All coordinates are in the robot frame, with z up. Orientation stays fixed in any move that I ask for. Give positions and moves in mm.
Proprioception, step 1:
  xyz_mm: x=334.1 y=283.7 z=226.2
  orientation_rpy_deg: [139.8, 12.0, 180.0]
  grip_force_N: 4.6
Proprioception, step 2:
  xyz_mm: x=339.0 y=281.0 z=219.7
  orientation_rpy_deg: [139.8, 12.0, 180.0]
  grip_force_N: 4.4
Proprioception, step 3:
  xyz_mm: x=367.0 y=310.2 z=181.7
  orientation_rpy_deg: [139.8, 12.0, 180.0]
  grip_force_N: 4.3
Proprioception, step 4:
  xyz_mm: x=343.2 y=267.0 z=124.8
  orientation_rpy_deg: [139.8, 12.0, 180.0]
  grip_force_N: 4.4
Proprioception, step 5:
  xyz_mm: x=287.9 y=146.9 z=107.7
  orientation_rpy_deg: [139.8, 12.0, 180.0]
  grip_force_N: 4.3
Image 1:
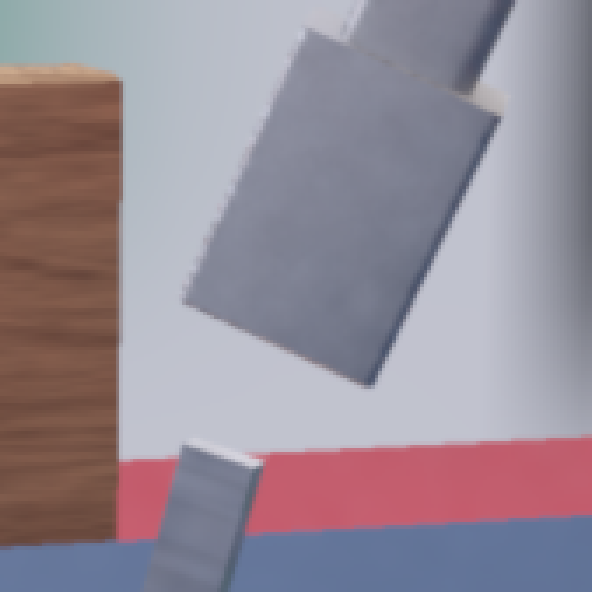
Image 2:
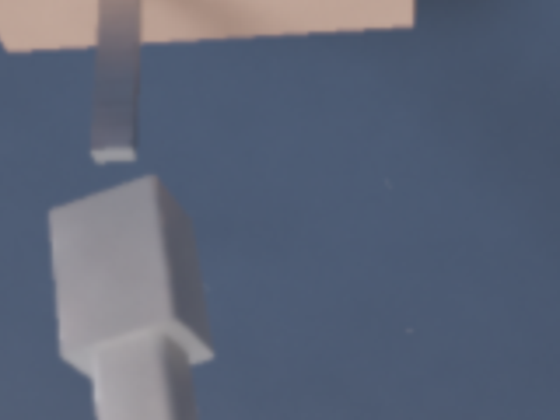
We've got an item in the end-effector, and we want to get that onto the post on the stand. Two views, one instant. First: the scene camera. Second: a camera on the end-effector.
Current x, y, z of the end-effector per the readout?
x=287.9 y=146.9 z=107.7

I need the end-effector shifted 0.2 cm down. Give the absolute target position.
x=287.9 y=146.9 z=105.7
